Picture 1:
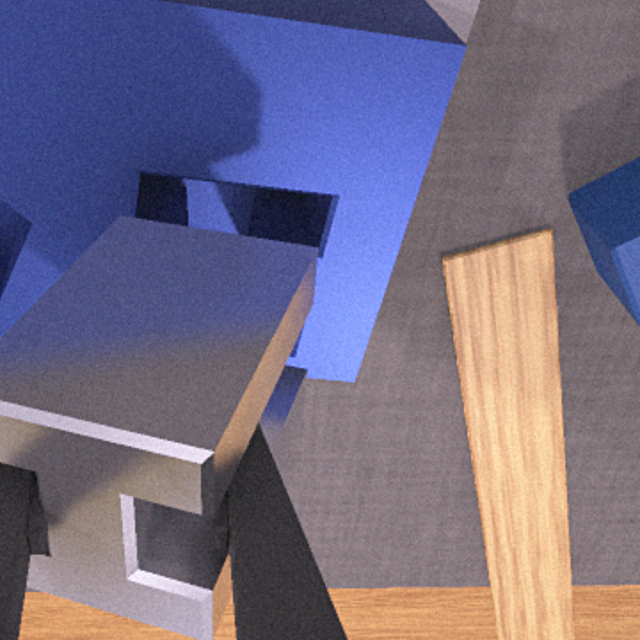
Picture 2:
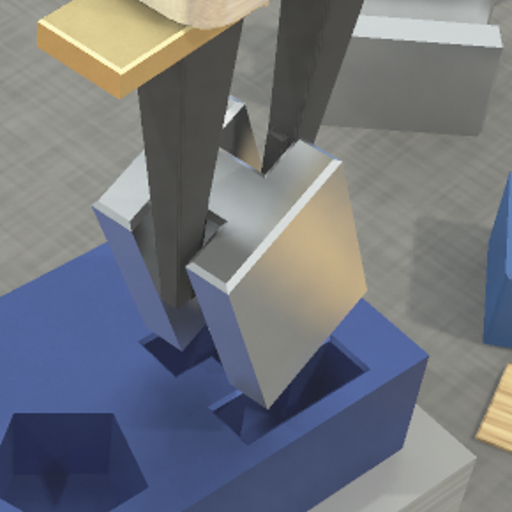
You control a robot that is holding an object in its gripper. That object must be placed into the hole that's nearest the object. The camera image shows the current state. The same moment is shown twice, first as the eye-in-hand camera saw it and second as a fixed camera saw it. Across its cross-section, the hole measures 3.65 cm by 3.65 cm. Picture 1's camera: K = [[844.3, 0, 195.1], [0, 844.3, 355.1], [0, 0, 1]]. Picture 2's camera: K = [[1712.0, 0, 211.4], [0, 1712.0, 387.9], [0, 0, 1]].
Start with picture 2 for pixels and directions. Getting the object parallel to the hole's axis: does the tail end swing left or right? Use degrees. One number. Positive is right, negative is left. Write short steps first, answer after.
Tip at (256, 311)
50 mm back along its center line: (219, 194)
If it were straight, that would be at (285, 141)
The difference has a component of 55.7 px left
At about 4.99 px/mm, that's 55.7 / 4.99 = 11.2 mm
Its tail end leans asin(11.2 / 50) = 13° that way, so its tip points right
Final answer: 13
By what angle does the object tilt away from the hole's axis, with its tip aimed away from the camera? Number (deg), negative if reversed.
18
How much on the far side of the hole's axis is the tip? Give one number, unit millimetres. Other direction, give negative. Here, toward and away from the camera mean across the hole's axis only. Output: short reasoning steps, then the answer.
Picture 2: tip at (256, 311), hole at (254, 355)
Picture 1: tip at (217, 315), hole at (221, 271)
Let g be the gap along the axis, d the offset away from picture 2's camera, and s the offset to the right in picture 2
s ≈ -1.2 mm
In picture 2 it looks 9.8 mm out along the axis: 0.68 g + 0.74 d = 9.8
In picture 1 it looks 7.9 mm out along the axis: 0.53 g - 0.38 d + 0.76 s = 7.9
Solving: g = 15.7 mm, d = -1.2 mm
Final answer: -1.2
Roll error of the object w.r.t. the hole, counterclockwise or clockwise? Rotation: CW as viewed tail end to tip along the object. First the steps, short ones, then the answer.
Across its tip, its midline runs from (210, 365) to (302, 257)
Matched to the hole, that would run from (201, 359) to (310, 263)
So it's rolled about 9° counterclockwise
Final answer: Counterclockwise
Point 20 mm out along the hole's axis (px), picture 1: (227, 329)
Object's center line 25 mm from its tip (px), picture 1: (167, 395)
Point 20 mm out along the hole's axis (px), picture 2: (264, 295)
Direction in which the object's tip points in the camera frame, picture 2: [0.17, 0.42, 0.89]
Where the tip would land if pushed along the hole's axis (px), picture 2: (248, 358)
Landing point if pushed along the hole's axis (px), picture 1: (212, 270)
